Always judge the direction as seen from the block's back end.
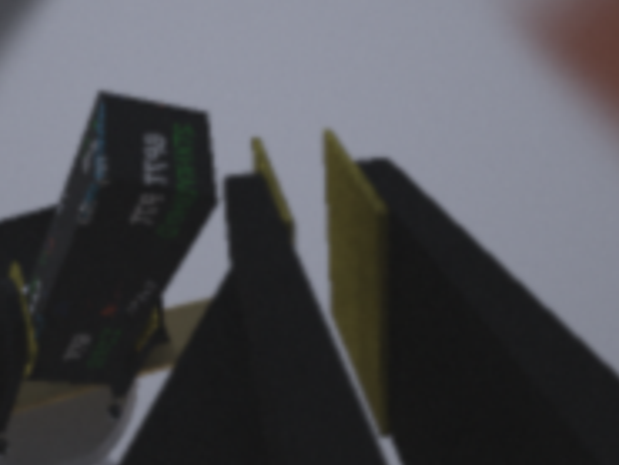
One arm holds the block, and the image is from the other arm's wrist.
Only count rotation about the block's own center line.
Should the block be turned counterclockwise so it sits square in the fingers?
No
